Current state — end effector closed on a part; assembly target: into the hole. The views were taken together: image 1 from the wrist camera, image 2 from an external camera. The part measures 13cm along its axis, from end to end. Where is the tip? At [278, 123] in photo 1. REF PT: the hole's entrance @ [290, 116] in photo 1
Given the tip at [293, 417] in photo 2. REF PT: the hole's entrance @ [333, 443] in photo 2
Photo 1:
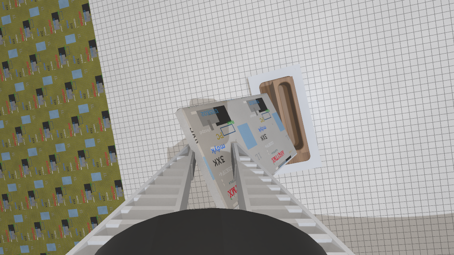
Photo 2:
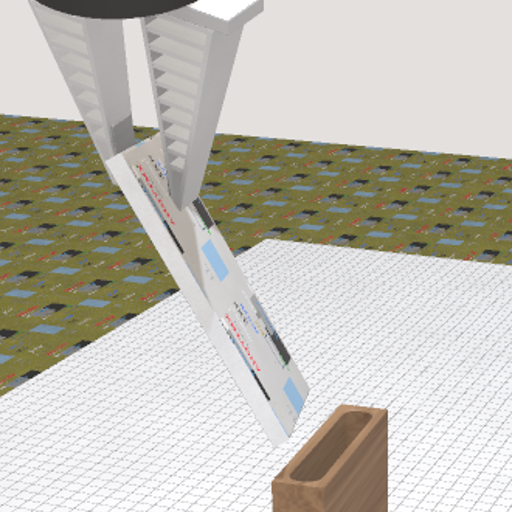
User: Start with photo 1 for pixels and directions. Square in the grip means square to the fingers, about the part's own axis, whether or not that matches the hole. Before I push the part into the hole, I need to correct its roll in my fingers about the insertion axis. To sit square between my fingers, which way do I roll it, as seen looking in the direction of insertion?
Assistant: Clockwise
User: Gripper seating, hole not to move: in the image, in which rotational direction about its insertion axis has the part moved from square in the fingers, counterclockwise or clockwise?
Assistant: Counterclockwise
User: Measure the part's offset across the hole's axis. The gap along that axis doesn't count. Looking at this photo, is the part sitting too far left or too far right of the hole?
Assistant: It's sitting too far left.
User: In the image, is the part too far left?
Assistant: Yes
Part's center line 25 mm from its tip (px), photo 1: [269, 128]
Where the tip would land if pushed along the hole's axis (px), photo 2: [293, 443]
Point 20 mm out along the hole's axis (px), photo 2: [332, 400]
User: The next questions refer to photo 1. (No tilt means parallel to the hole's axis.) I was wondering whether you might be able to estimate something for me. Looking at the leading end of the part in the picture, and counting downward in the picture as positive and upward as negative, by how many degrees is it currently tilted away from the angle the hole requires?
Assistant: -8°
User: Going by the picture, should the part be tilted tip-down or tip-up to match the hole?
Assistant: tip-down
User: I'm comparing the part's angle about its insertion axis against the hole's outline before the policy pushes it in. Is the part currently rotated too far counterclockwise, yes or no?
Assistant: Yes.
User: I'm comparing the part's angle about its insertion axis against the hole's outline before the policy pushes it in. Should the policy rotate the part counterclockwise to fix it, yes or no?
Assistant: No.
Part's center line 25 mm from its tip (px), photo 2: [263, 367]
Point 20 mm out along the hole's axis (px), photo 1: [293, 116]
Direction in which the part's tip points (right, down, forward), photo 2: [0.47, 0.83, 0.28]
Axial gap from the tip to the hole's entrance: 12.2 mm
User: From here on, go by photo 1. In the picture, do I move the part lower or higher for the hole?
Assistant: Move it higher in the picture.
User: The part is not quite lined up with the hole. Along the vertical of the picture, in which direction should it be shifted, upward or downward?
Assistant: Upward
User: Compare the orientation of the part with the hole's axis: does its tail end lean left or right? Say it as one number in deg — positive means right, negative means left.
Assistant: -28
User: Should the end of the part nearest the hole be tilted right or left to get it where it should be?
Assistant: left
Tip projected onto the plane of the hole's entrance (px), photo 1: [277, 123]
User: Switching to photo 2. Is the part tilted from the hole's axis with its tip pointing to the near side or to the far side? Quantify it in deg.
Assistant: 9° to the near side
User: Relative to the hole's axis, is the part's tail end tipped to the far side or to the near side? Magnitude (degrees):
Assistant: 9° to the far side
